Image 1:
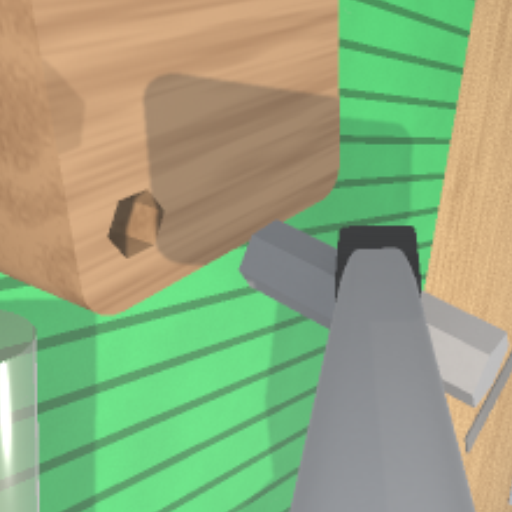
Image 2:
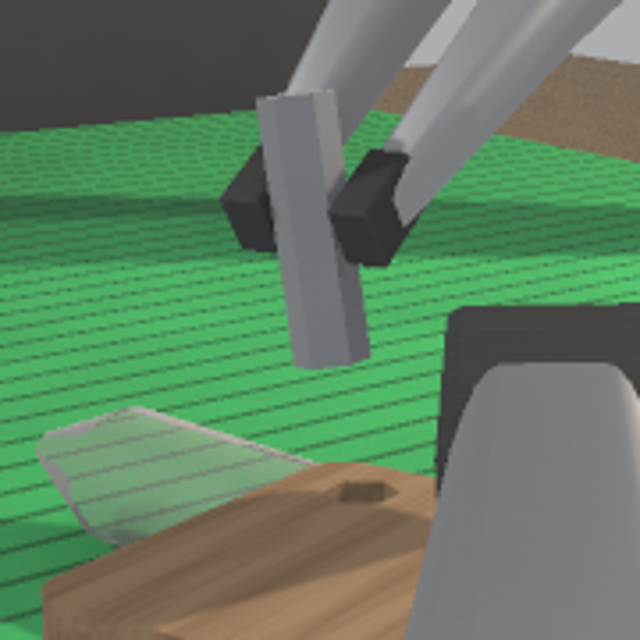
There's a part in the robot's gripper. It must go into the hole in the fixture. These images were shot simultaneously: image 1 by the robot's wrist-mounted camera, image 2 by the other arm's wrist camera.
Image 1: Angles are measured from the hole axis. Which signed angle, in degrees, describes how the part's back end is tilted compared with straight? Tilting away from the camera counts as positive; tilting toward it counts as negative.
+6°
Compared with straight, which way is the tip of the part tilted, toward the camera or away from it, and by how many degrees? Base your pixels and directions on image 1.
Toward the camera, 6°
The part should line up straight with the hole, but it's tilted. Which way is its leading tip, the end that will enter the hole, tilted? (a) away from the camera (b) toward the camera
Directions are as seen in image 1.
b
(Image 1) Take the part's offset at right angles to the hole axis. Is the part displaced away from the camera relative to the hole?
Yes
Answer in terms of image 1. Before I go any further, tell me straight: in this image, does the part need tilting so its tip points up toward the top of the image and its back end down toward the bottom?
No
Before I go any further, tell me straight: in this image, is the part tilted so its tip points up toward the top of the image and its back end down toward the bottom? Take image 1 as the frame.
Yes
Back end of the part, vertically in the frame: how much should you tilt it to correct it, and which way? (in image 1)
8°, up
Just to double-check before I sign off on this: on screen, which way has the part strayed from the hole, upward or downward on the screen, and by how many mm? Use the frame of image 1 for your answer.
Upward, 2 mm
